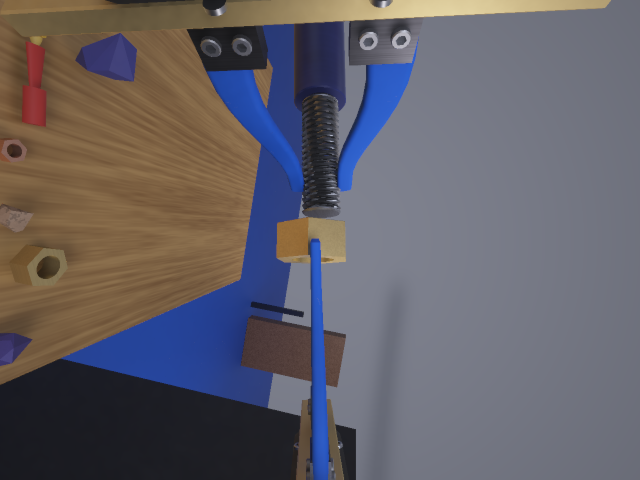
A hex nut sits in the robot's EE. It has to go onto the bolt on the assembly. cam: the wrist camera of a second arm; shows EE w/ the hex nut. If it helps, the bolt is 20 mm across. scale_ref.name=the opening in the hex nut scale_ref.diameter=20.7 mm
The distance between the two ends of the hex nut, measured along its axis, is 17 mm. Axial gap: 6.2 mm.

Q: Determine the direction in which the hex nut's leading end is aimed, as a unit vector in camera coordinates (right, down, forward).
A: [0.00, -0.98, 0.18]

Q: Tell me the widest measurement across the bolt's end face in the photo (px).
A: 36

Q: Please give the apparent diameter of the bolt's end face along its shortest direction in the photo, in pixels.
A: 9

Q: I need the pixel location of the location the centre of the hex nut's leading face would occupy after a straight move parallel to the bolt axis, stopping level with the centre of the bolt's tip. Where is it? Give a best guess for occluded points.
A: [312, 213]

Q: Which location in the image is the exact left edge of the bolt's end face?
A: [303, 214]

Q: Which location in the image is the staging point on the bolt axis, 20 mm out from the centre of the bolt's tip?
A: [322, 253]

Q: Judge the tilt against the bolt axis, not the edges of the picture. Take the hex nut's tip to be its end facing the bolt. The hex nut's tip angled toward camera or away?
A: away

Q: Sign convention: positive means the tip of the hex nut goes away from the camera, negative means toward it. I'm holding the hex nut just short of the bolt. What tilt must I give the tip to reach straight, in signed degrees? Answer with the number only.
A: -2

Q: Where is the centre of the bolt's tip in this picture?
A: [321, 213]

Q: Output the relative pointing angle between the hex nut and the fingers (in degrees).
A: 3

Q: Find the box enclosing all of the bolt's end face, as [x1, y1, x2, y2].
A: [303, 209, 339, 218]

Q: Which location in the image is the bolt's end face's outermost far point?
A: [321, 218]

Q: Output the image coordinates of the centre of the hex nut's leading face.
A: [313, 226]

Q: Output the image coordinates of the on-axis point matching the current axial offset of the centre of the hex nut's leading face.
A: [321, 226]

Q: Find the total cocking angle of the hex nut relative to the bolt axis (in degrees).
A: 2
